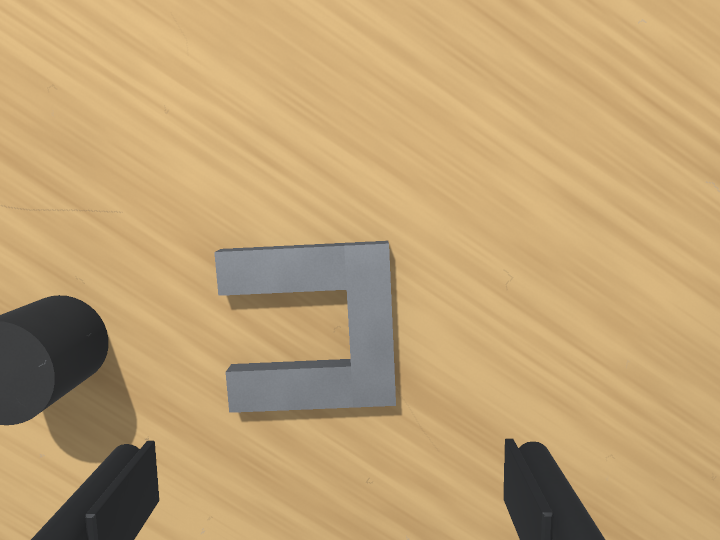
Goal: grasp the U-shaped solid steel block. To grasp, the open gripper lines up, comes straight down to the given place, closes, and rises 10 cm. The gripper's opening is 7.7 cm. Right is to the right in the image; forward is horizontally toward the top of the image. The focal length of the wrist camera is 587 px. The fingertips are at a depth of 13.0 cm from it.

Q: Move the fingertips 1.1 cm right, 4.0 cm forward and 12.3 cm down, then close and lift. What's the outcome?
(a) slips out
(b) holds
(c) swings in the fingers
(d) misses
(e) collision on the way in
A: e

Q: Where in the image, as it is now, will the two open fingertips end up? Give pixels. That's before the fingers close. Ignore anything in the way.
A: (282, 235) and (466, 232)

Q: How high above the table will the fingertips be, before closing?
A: 0.5 cm
